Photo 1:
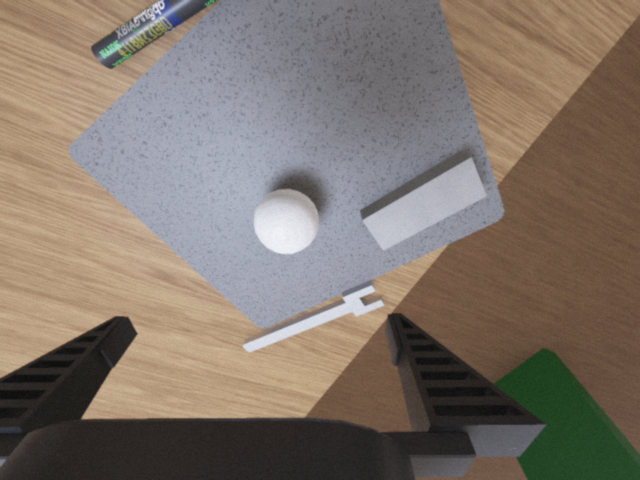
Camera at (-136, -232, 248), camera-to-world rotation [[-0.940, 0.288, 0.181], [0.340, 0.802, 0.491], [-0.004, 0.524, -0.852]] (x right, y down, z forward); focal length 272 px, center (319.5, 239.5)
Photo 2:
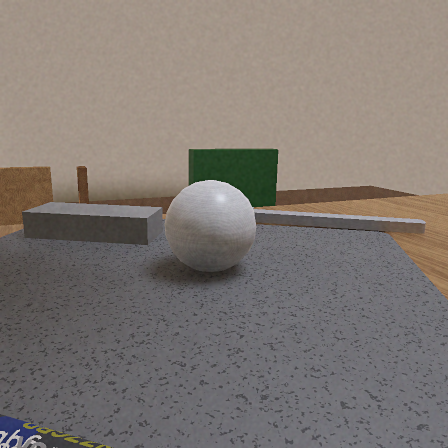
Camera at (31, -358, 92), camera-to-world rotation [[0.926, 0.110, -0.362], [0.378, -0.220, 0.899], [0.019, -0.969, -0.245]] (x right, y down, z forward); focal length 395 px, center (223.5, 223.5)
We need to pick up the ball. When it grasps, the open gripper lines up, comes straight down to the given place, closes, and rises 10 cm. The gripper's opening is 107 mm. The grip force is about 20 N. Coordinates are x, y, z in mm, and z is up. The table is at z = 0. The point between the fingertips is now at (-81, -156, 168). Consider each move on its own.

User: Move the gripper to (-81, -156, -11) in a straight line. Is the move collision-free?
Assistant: No

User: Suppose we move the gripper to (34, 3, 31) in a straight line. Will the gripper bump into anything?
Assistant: No.

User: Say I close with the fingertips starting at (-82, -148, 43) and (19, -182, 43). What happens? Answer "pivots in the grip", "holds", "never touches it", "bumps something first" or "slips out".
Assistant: bumps something first

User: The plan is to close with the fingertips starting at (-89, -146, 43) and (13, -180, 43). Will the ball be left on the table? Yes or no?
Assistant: Yes

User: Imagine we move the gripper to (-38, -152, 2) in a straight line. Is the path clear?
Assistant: No.

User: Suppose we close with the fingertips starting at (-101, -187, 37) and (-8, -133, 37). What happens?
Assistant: It slips out as the fingers close.

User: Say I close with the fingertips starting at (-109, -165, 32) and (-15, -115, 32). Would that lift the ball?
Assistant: Yes.
